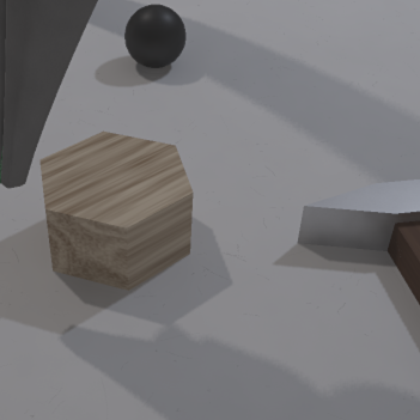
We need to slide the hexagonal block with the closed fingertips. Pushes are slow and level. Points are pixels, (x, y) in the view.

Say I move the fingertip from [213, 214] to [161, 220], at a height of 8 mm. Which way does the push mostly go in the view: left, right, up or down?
left

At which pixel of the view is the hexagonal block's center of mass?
[115, 206]

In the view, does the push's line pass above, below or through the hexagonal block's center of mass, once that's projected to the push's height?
Through it

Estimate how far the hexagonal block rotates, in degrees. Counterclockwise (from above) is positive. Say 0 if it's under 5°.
0
